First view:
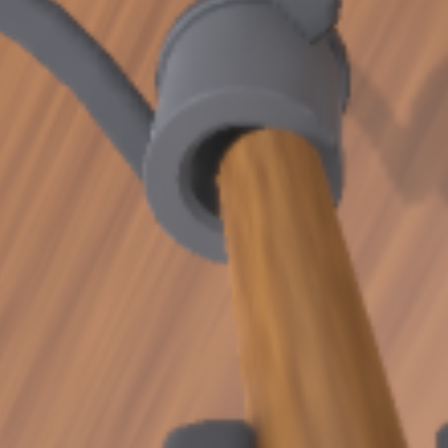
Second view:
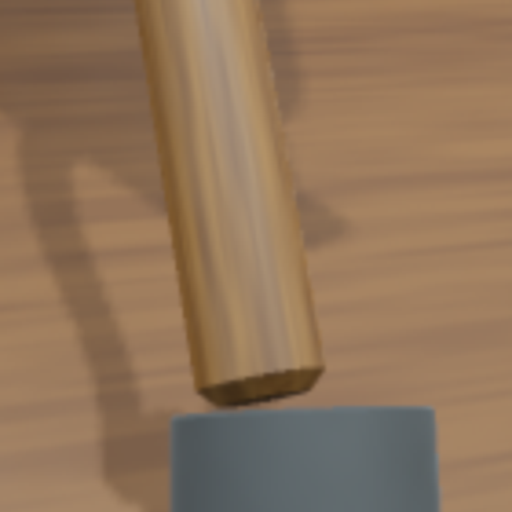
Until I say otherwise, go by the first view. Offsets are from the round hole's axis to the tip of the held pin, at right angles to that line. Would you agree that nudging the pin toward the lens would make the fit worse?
Yes

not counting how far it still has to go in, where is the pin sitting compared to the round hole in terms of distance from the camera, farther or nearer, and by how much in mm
nearer, 2.1 mm

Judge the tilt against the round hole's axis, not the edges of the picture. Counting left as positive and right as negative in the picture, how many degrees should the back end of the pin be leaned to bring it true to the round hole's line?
6°

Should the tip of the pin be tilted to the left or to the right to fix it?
The tip should be tilted to the right.

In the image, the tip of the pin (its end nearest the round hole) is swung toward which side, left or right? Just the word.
left

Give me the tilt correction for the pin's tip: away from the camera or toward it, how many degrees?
Toward the camera, 6°

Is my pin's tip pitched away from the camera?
Yes.

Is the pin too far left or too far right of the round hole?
right
